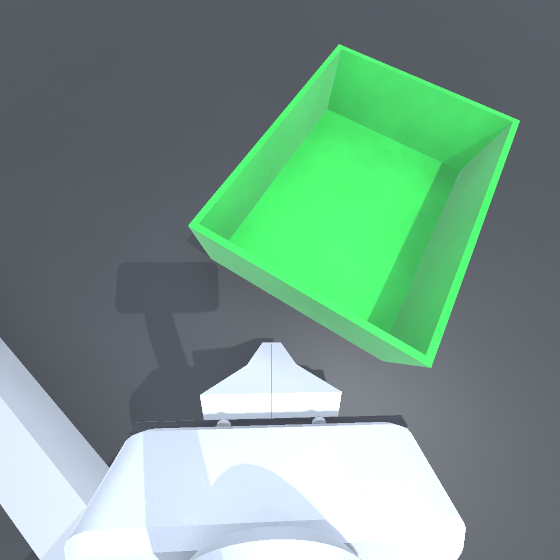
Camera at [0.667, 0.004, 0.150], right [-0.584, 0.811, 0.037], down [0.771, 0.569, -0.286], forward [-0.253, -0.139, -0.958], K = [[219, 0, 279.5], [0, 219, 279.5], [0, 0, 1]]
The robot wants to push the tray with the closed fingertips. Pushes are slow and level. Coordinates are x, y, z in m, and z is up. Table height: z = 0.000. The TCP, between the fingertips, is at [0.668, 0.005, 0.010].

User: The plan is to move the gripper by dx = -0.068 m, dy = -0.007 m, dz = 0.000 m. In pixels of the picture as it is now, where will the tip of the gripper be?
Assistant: [321, 259]

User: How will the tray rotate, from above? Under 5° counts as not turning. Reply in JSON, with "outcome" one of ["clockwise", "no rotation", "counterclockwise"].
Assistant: {"outcome": "no rotation"}
